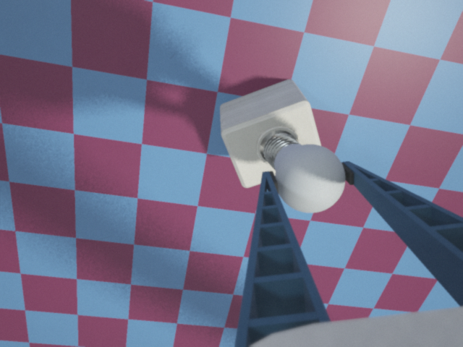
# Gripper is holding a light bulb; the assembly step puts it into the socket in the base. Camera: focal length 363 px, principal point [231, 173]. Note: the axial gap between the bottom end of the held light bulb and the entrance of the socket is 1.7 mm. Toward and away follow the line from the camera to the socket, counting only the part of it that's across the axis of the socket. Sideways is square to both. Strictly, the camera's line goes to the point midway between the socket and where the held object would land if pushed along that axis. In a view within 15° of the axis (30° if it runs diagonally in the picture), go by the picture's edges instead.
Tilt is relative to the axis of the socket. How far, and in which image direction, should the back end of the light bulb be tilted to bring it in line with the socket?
12° to the left

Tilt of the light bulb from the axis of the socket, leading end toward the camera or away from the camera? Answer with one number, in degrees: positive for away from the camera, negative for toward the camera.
1

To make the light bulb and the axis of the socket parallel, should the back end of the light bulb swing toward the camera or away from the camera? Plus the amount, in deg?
Away, 1°

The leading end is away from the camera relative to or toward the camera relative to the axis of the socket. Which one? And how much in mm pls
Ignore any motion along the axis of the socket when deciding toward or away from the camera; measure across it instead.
0 mm

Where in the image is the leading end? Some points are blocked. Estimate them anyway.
[279, 148]

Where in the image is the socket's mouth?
[278, 147]

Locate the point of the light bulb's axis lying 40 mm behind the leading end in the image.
[315, 184]

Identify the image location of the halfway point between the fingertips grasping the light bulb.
[305, 171]

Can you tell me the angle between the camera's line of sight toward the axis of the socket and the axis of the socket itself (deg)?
27°

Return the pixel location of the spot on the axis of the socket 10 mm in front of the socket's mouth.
[281, 156]

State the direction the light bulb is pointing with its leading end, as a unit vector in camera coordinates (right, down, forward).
[-0.23, -0.40, 0.89]

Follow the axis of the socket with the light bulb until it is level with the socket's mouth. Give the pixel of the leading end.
[278, 147]
